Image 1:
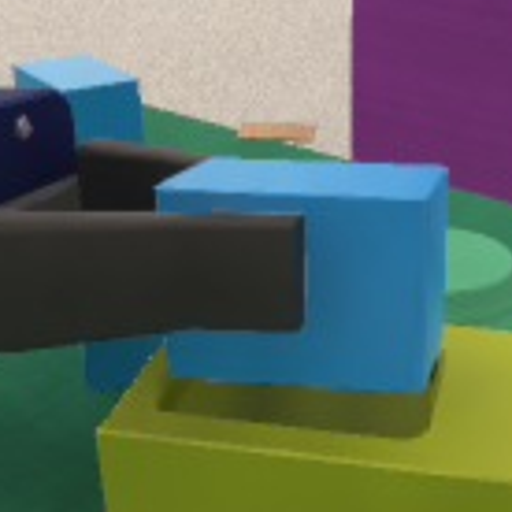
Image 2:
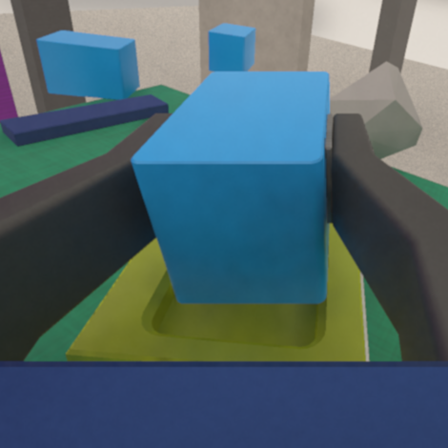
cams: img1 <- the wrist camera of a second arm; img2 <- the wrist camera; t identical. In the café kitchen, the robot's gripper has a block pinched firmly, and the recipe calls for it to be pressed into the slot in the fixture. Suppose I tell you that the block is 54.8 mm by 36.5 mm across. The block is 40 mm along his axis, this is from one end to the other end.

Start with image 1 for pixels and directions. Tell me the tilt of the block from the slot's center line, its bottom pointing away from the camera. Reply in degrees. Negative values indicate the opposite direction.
-9

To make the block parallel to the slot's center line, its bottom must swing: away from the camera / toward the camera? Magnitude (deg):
Away, 9 deg

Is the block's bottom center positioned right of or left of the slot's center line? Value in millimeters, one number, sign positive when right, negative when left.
2

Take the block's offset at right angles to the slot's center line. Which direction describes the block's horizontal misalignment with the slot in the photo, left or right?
Right

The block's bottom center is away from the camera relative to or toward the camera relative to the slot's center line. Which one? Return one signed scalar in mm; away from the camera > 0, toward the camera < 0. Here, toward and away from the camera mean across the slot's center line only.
-4

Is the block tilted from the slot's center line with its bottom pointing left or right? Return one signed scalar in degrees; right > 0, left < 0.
1
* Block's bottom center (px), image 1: [311, 356]
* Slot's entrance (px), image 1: [303, 374]
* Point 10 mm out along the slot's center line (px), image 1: [303, 335]
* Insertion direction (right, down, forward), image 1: [-0.02, 0.85, 0.53]
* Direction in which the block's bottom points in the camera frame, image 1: [-0.01, 0.92, 0.39]
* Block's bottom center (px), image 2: [268, 228]
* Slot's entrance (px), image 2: [256, 250]
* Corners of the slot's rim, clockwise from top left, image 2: [216, 190], [325, 203], [317, 343], [144, 326]
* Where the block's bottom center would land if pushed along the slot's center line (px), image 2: [267, 245]
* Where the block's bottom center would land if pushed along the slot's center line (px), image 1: [312, 382]

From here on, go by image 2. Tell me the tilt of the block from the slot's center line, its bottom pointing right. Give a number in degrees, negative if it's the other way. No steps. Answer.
9

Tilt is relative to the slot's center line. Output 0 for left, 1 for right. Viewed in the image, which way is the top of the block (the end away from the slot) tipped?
0

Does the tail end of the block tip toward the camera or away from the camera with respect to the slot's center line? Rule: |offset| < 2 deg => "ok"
ok

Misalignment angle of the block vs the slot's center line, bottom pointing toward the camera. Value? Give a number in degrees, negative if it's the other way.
-1
